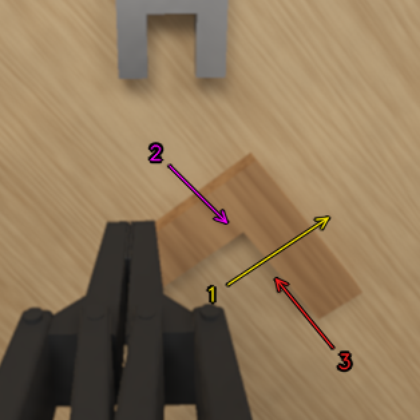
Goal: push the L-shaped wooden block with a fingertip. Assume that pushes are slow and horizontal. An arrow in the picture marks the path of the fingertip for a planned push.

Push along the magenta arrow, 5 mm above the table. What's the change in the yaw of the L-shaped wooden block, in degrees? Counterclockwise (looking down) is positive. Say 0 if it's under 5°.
0
